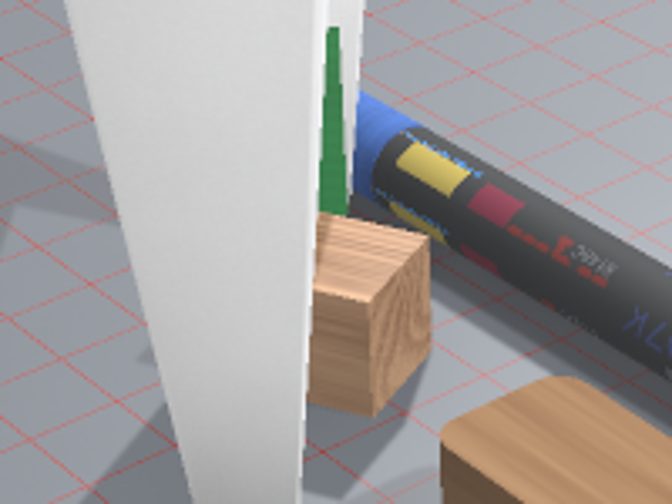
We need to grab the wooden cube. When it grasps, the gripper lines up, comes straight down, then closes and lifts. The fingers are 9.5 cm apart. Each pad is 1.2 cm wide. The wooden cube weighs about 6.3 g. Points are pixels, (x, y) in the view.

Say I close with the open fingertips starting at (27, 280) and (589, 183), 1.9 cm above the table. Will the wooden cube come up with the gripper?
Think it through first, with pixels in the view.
Way in: clear.
The fingers overlap it by 0.3 cm from their tips.
They meet a corner or a slope.
That's too steep for friction to hold.
Answer: No
